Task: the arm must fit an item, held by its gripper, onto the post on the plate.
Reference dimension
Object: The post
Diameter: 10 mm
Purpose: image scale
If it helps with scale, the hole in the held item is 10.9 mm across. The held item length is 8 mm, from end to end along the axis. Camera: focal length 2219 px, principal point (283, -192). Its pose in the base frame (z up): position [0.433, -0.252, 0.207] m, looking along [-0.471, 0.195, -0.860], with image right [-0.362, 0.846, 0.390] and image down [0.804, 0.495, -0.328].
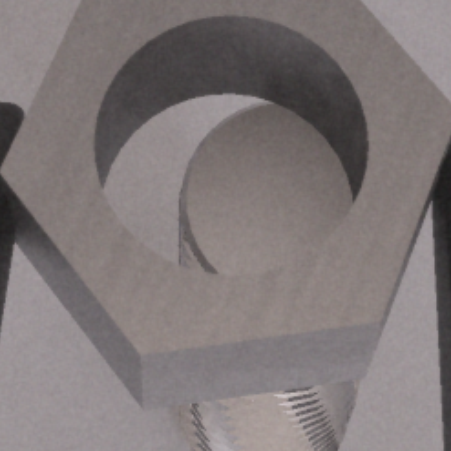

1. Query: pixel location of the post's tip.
(291, 199)

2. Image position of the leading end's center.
(227, 212)

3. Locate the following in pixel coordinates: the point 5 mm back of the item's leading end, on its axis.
(229, 172)

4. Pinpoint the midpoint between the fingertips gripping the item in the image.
(230, 151)

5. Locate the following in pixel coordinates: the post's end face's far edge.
(299, 96)

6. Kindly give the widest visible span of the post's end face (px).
221

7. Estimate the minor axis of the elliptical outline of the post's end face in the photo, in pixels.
209

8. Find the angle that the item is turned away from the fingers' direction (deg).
63

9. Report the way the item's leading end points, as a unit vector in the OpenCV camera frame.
[-0.04, 0.49, 0.87]

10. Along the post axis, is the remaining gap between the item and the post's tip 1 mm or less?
yes

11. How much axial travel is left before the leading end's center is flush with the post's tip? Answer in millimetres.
0 mm

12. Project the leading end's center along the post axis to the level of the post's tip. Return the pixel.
(227, 213)

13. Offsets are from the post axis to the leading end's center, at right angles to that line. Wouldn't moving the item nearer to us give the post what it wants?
No

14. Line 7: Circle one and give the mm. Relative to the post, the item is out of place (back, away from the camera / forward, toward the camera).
Forward, toward the camera, 1 mm

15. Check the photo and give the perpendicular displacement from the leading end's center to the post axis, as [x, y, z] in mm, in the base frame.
[-1.6, 2.1, 0.9]

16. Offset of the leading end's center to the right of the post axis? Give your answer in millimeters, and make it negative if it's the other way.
-3

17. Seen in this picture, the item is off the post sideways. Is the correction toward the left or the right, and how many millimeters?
Toward the right, 3 mm

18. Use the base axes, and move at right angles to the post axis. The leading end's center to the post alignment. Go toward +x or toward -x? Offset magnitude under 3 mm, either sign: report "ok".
ok
